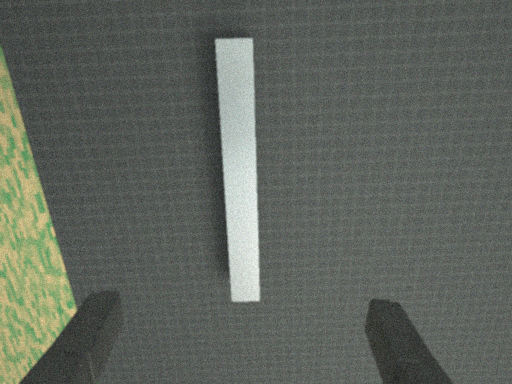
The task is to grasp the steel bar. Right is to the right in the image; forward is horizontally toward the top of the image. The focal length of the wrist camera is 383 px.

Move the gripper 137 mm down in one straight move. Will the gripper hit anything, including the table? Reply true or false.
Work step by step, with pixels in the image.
Path of the gripper's tip: [245, 311] to [250, 175]
Height above the table: 153 mm to 15 mm
Nothing is in the way.
Answer: false

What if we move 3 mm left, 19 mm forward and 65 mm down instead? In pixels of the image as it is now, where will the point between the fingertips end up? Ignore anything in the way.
[241, 193]

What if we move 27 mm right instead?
[319, 311]

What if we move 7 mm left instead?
[226, 311]

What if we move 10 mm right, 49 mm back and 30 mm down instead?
[268, 347]
